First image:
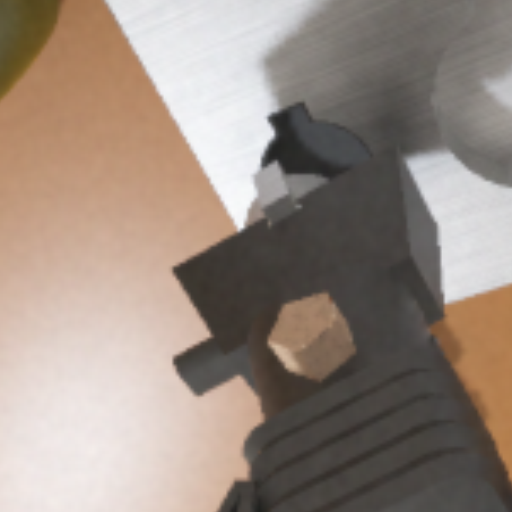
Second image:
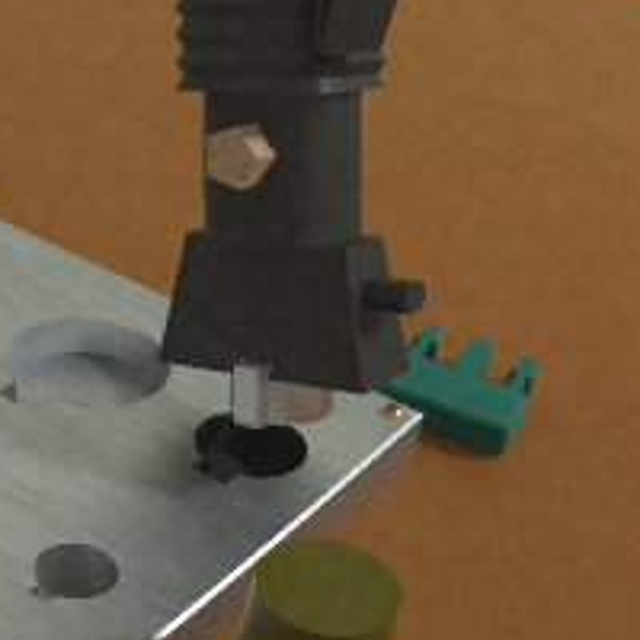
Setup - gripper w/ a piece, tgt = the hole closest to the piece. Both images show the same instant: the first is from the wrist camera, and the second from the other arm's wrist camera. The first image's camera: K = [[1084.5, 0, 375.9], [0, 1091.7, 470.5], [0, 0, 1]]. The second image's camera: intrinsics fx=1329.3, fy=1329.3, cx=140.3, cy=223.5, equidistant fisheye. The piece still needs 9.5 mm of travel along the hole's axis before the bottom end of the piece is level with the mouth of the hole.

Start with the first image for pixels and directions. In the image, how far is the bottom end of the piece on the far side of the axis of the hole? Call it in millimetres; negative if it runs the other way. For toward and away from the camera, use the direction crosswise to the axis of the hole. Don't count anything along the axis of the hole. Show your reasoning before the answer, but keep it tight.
The first image: tip at [297, 220], hole at [319, 177]
The second image: tip at [282, 410], hole at [250, 443]
Let g be the gap along the axis, d the offset away from the first image's camera, and s the offset to the right in the first image
s ≈ -2.1 mm
In the first image it looks 8.8 mm out along the axis: 0.5 g + 0.87 d + 0.01 s = 8.8
In the second image it looks 7.8 mm out along the axis: 0.82 g + 0.22 d + 0.52 s = 7.8
Solving: g = 9.6 mm, d = 4.6 mm
Final answer: +4.6
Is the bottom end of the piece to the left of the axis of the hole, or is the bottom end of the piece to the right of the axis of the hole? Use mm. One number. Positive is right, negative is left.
-2.1
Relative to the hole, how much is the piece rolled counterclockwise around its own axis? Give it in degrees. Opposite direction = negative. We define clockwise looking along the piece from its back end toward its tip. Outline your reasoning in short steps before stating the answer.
Across its tip, its midline runs from [253, 244] to [343, 195]
Matched to the hole, that would run from [252, 243] to [343, 196]
So it's rolled about 1° counterclockwise
Final answer: +1
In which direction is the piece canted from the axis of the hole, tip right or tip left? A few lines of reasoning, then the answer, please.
Tip at [297, 220]
50 mm back along its center line: [354, 389]
If it were straight, that would be at [257, 384]
The difference has a component of 95.7 px right
At about 6.17 px/mm, that's 95.7 / 6.17 = 15.5 mm
Its back end leans asin(15.5 / 50) = 18° that way, so its tip points left
Final answer: left
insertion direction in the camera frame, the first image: [0.08, -0.69, 0.72]
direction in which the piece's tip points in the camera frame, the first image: [-0.23, -0.71, 0.67]
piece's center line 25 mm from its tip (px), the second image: [283, 289]
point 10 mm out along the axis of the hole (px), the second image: [257, 403]
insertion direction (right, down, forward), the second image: [-0.09, 0.90, 0.44]
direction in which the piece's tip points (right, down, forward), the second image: [0.02, 0.99, 0.15]
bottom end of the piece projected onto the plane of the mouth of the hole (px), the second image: [275, 447]
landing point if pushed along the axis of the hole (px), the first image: [304, 195]
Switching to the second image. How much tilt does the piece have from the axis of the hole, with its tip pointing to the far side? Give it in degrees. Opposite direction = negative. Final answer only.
-16
